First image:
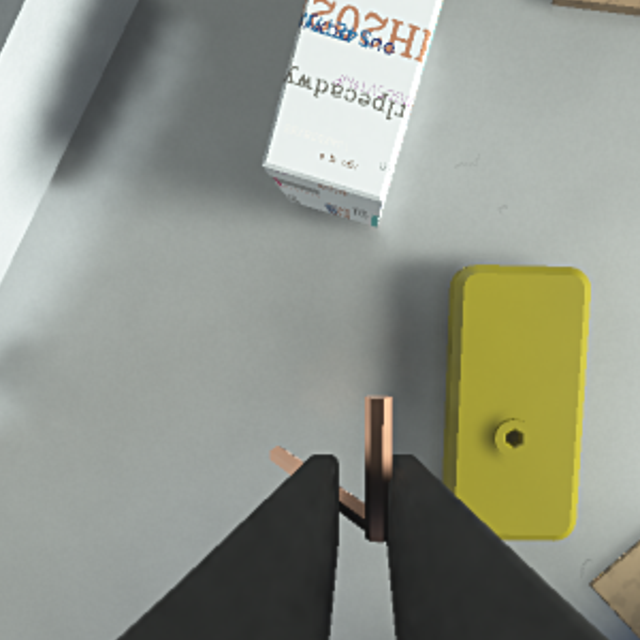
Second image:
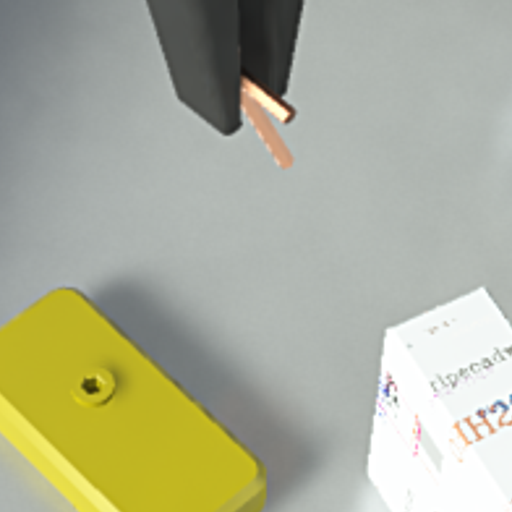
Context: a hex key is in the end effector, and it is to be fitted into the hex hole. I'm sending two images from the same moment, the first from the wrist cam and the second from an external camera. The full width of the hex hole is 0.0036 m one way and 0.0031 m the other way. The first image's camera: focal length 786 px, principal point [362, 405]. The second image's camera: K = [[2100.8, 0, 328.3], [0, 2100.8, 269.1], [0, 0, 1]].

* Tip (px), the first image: [277, 454]
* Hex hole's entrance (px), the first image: [513, 438]
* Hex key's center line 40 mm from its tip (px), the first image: [368, 519]
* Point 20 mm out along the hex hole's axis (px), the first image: [535, 460]
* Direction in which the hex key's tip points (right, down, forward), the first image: [-0.37, -0.14, 0.92]
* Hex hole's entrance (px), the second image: [93, 384]
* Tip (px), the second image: [286, 161]
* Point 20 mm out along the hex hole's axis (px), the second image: [87, 322]
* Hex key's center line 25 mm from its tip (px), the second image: [250, 106]
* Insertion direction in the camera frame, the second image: [-0.05, 0.57, 0.82]
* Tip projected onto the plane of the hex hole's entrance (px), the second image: [281, 251]
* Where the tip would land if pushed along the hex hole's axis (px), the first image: [292, 425]
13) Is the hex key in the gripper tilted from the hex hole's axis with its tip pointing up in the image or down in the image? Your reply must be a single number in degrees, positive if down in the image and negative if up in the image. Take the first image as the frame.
0.0
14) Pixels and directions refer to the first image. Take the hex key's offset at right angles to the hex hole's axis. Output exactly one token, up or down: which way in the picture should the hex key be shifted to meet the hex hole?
down
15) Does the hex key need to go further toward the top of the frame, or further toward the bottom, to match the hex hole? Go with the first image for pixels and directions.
Further toward the bottom
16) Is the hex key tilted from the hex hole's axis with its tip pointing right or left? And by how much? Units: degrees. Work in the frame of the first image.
Left, 21.7 degrees
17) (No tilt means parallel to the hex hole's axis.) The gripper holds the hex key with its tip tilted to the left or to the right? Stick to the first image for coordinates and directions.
The tip is tilted to the left.
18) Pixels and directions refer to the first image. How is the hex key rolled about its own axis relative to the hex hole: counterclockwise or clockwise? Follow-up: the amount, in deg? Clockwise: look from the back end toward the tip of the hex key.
Hard to tell from this view: probably between 12.0 degrees clockwise and 21.0 degrees counterclockwise. I'd look again from closer, or from another side.
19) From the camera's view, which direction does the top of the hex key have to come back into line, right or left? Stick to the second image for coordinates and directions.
Right
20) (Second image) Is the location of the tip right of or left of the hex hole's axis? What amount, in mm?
Right, 34.3 mm
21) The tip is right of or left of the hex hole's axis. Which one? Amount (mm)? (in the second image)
Right, 34.3 mm
